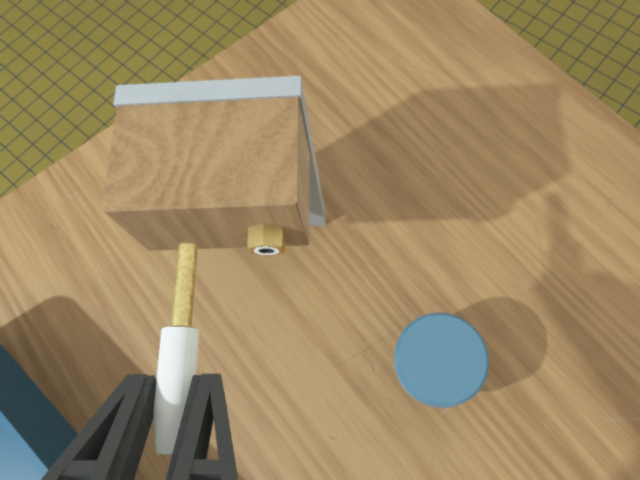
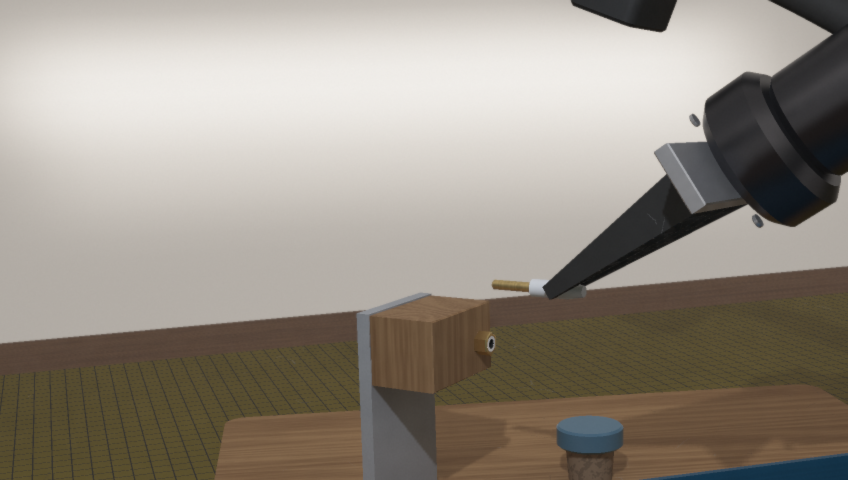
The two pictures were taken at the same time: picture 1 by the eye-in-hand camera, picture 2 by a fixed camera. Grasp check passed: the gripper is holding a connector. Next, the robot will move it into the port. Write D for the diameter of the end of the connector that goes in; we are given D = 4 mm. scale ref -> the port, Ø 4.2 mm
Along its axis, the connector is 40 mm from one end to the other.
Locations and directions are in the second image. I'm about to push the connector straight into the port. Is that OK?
Not yet. Shift the connector 24.5 mm down in the image and 17.4 mm away from the camera. Then slide it straight in.
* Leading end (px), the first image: x=188, y=243
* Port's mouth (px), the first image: x=266, y=250
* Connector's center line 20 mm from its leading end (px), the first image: x=179, y=340
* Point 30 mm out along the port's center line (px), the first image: x=262, y=368
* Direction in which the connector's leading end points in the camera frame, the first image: [-0.01, -0.93, 0.36]
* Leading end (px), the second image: x=493, y=284
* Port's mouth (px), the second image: x=491, y=343
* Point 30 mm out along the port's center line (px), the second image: x=555, y=351
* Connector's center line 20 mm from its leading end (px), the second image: x=537, y=287
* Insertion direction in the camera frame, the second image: [-0.85, -0.05, 0.53]
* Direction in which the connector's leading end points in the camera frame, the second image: [-0.85, -0.05, 0.53]
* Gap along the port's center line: 7.9 mm
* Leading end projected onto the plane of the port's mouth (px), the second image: x=476, y=283
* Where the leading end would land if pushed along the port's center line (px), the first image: x=191, y=209
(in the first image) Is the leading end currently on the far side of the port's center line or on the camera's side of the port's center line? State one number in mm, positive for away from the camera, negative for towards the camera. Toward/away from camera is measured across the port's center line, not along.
-24.2
